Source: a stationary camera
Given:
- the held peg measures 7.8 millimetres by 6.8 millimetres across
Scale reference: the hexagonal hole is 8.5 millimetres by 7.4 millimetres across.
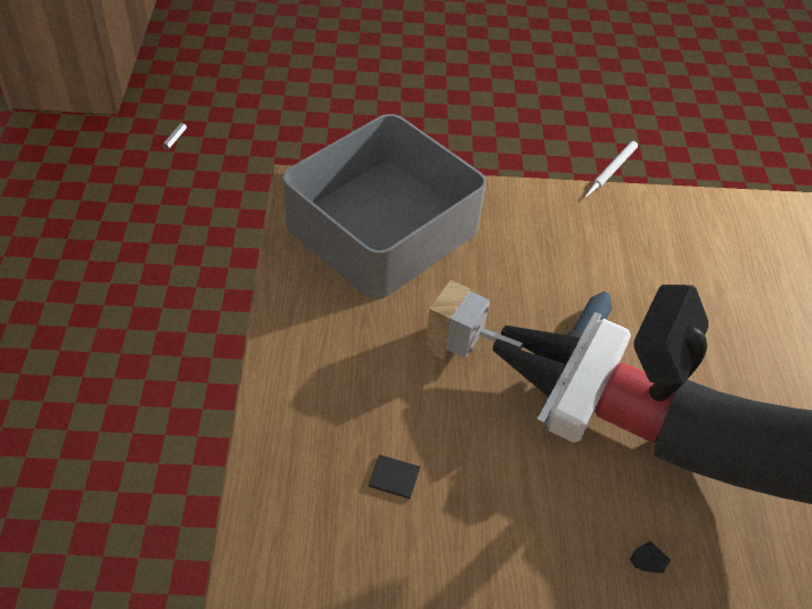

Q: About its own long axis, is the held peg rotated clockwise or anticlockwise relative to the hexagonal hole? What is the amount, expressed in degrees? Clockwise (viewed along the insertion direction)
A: Can't tell exactly from this view: probably between 25° clockwise and 27° anticlockwise. A closer look or another angle would help.

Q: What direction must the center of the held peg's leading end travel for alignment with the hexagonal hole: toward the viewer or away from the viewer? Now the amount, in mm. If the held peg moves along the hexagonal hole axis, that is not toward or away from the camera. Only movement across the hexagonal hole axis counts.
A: Hard to tell from this view: probably between 6 mm toward and 14 mm away. A closer look or another angle would help.

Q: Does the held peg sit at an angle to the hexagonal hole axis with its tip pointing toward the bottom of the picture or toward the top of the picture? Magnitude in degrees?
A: Down, 4°

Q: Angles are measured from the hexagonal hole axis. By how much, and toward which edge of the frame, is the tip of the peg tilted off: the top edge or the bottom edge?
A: 4° toward the bottom edge
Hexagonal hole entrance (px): (477, 330)
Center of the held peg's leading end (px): (481, 332)
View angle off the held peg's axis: 75°
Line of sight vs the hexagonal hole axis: 79°
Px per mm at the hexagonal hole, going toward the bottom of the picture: 1.3
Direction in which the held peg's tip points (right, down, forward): [-0.86, -0.35, 0.37]
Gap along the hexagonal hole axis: 4 mm
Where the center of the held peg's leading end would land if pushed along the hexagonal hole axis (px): (477, 330)
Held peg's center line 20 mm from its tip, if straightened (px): (505, 343)
